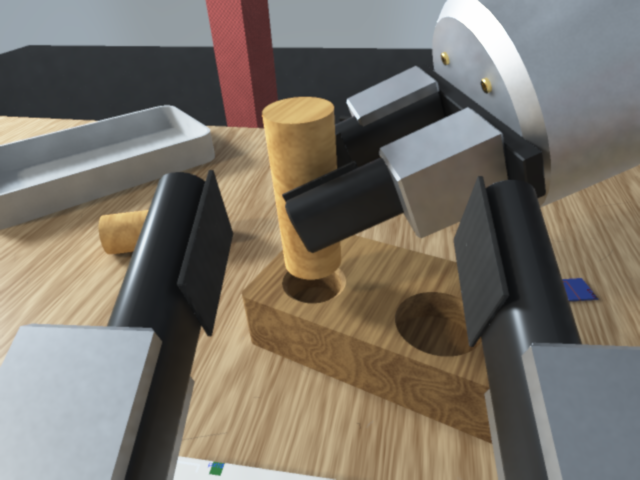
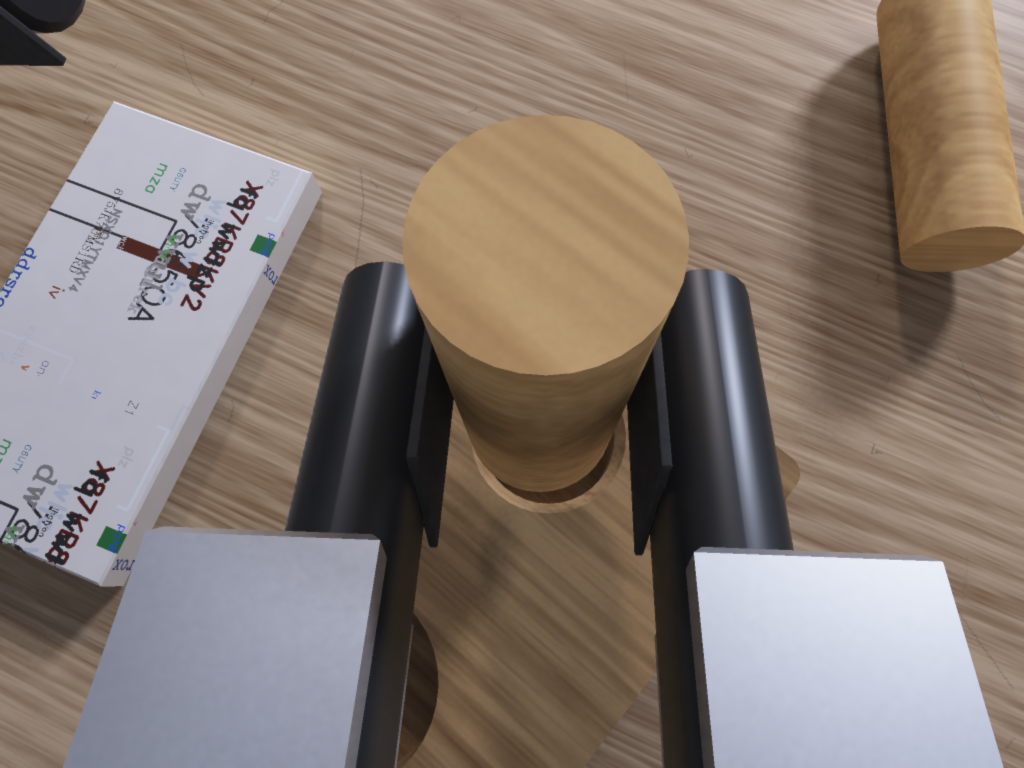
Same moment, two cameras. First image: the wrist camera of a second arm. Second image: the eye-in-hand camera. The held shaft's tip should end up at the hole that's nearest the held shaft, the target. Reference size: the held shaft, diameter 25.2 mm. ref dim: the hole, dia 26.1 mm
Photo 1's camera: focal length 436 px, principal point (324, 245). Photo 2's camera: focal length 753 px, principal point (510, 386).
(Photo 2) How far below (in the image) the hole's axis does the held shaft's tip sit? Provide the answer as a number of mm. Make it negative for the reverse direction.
0
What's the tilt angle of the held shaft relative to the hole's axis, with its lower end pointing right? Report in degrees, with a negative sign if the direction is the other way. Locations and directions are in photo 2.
+1.0
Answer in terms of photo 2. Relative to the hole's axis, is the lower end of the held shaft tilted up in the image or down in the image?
down
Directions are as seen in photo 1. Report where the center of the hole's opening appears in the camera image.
(314, 281)
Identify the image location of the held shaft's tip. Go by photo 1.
(313, 260)
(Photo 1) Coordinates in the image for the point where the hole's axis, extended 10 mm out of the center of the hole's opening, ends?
(312, 264)
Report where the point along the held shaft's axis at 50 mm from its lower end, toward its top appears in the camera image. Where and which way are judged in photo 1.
(303, 158)
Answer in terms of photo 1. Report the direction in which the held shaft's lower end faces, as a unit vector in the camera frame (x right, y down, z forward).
[0.06, 0.79, 0.61]
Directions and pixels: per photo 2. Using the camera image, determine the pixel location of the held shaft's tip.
(539, 420)
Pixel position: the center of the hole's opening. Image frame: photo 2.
(548, 435)
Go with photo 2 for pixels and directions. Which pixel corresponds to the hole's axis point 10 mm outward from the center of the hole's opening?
(550, 424)
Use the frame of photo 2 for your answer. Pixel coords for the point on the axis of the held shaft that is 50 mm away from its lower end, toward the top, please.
(542, 317)
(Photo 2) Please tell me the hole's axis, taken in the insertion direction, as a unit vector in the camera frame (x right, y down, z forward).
[0.01, 0.25, 0.97]
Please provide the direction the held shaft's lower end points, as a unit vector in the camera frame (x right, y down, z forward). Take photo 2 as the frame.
[0.03, 0.28, 0.96]
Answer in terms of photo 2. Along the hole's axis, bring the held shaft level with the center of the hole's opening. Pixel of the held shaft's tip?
(537, 435)
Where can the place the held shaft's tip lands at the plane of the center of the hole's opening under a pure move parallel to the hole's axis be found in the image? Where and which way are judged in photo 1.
(314, 283)
